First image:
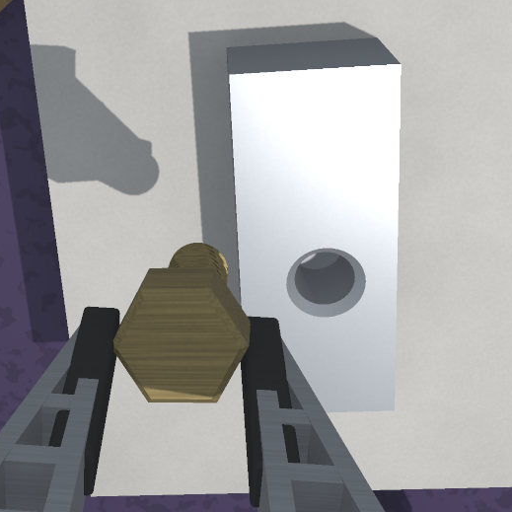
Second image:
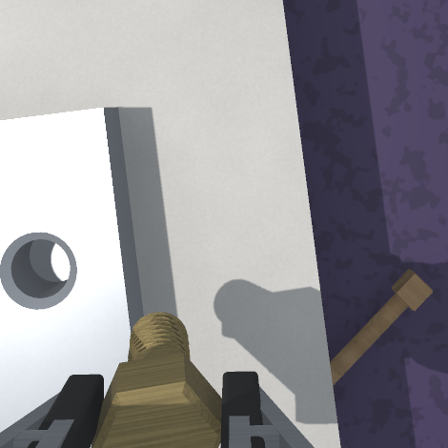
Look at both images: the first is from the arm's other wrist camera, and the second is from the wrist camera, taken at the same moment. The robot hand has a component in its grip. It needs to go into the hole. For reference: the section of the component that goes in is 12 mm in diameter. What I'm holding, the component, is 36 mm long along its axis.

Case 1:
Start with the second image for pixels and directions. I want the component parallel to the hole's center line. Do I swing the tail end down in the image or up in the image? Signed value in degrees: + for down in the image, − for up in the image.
-9.6

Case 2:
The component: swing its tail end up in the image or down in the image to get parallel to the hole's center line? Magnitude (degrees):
up, 9.6 deg

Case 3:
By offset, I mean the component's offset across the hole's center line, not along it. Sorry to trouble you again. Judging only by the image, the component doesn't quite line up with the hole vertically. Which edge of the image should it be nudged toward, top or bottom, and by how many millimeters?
Top, 10 mm

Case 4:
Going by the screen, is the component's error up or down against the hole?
The error is down on the screen.

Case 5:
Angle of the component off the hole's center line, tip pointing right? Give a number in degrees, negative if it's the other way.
-5.2

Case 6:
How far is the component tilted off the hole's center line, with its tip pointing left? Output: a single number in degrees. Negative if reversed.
5.2

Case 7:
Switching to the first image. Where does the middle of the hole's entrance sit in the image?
(325, 283)

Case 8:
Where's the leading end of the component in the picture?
(198, 270)

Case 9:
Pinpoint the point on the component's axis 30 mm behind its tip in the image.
(182, 332)

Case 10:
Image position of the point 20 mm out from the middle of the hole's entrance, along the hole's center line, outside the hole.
(340, 335)

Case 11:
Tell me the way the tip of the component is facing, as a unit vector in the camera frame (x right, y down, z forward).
[0.13, -0.16, 0.98]

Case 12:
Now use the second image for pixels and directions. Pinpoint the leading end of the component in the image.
(159, 338)

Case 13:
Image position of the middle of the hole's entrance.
(38, 270)

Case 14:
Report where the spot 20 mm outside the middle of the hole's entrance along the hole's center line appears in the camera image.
(13, 292)

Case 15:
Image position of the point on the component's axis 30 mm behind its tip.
(158, 422)

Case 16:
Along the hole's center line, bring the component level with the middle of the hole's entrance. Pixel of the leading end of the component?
(165, 316)

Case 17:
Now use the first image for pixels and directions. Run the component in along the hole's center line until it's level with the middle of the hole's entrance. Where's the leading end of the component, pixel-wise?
(199, 232)
